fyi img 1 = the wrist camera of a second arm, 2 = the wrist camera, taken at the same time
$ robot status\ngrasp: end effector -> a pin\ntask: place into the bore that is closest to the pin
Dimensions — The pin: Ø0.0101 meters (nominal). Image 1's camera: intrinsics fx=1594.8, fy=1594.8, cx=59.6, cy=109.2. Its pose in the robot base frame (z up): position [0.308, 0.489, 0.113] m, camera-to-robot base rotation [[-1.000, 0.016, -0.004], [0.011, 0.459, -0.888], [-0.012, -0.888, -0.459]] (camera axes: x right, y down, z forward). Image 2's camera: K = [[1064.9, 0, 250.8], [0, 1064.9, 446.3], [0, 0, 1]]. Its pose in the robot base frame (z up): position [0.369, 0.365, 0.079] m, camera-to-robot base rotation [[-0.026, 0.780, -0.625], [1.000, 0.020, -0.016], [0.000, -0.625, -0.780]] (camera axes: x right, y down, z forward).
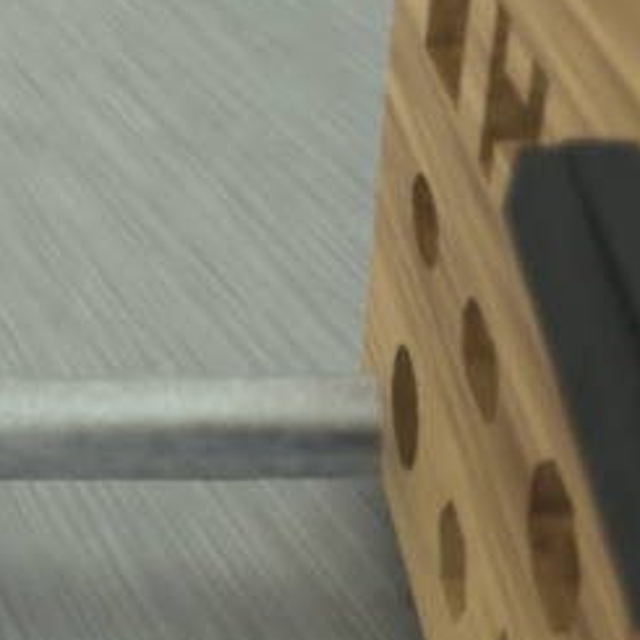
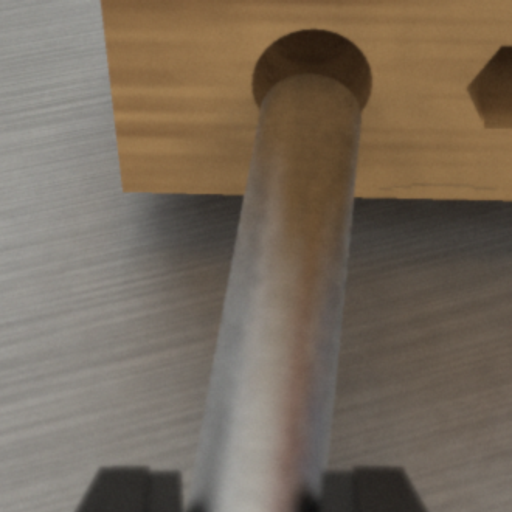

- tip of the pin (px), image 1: (377, 425)
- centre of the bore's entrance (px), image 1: (404, 407)
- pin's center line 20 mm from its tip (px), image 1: (166, 426)
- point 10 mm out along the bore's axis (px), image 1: (298, 408)
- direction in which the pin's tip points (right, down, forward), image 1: [0.99, -0.03, -0.11]
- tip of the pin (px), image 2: (310, 117)
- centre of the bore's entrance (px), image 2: (311, 85)
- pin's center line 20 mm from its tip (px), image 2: (290, 262)
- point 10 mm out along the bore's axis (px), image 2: (311, 146)
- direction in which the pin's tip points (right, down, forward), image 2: [0.12, -0.81, 0.57]
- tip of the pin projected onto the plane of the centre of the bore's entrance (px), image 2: (310, 103)
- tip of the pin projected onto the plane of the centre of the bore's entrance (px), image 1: (402, 424)
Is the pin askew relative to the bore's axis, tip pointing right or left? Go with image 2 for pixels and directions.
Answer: right
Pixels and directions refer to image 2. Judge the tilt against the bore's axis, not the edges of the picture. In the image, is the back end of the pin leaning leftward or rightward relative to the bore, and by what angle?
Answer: Leftward, 5°
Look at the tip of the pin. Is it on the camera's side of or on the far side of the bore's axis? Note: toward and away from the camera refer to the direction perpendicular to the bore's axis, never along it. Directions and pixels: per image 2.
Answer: far side
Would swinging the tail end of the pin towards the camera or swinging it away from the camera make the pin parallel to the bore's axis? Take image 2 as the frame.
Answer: towards
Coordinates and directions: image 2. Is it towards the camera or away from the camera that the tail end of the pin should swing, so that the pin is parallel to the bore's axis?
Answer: towards
